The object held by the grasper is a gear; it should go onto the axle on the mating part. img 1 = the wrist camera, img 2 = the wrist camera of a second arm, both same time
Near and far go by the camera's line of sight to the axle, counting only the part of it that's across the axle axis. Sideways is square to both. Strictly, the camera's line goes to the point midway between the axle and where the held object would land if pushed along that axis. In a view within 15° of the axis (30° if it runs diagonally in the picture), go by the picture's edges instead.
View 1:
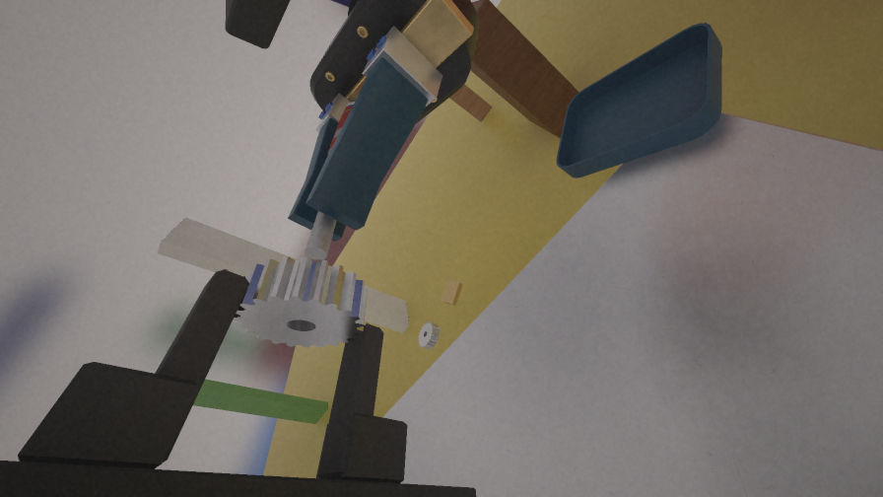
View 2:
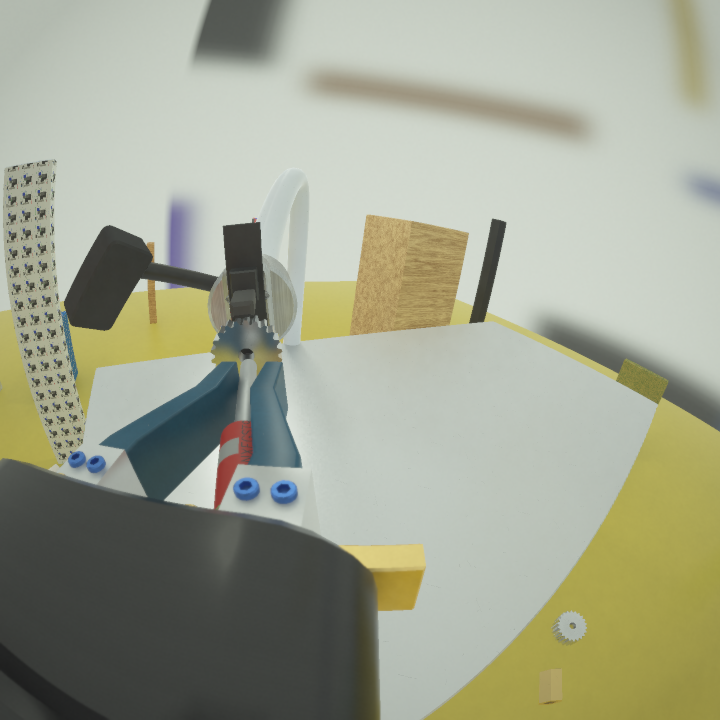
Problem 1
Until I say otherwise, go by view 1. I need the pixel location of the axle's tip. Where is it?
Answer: [315, 253]

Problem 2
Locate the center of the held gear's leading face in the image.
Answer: [310, 289]

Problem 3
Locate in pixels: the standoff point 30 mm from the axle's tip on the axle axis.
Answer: [292, 332]

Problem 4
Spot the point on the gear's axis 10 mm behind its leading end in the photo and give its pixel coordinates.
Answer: [303, 317]

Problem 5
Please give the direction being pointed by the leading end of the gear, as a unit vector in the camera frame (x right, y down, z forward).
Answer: [-0.05, -0.78, 0.62]

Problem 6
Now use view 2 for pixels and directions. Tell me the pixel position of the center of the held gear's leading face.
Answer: [246, 356]

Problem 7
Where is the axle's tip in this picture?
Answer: [248, 366]

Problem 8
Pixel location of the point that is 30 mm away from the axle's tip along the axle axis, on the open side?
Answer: [250, 343]

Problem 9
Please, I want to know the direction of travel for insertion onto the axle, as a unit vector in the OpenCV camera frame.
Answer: [0.28, 0.38, -0.88]

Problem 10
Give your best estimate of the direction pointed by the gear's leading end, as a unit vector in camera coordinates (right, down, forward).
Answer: [0.29, 0.35, -0.89]

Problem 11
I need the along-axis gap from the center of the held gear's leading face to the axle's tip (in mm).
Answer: 15.2 mm

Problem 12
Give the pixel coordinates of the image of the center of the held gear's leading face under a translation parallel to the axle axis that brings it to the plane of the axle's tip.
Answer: [245, 368]

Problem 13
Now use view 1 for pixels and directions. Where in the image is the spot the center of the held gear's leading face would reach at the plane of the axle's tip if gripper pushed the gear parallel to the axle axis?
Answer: [320, 252]

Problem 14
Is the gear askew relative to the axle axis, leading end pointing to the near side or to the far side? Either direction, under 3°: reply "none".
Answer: none

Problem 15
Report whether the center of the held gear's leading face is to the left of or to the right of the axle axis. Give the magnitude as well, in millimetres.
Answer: right, 1.4 mm

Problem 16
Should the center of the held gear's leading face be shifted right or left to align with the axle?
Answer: left

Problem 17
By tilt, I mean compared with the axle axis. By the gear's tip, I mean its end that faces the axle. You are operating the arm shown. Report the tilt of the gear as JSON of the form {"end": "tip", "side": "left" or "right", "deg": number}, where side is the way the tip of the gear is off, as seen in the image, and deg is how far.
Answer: {"end": "tip", "side": "left", "deg": 2}

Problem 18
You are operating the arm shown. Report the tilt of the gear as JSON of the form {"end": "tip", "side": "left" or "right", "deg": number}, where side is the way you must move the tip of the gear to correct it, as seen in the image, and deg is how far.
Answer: {"end": "tip", "side": "right", "deg": 2}

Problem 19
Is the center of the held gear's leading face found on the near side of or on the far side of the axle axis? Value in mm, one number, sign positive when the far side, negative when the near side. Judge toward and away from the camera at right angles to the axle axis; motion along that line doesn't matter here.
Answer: -1.4
